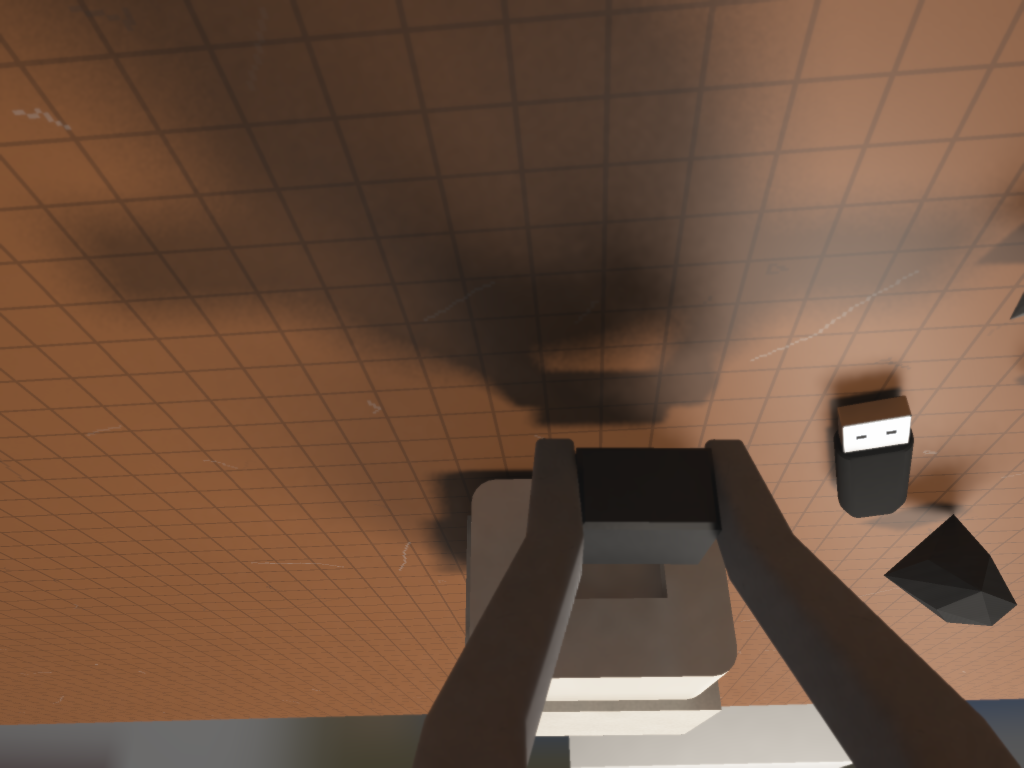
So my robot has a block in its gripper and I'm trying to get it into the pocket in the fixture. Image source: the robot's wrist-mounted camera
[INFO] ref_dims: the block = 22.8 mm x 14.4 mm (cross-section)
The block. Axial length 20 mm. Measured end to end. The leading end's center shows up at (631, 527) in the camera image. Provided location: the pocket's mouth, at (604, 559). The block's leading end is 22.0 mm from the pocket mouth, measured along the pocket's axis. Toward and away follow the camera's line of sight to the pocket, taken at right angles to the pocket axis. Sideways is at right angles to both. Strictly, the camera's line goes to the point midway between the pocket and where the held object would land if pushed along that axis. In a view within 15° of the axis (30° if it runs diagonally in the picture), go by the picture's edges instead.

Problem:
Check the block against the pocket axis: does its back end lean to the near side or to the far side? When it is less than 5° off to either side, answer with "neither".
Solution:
neither
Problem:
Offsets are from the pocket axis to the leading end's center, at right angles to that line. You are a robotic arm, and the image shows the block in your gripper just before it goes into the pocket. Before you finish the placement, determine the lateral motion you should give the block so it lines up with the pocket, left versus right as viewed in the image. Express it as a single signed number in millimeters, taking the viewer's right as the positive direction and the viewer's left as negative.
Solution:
-2.8 mm
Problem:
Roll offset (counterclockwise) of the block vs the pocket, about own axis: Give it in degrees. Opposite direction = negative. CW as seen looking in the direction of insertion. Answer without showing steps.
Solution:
-1
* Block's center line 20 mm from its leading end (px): (647, 486)
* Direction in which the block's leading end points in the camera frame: [0.00, 0.48, 0.88]
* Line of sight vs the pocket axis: 19°
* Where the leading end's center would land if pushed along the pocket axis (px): (617, 563)
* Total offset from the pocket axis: 2.8 mm
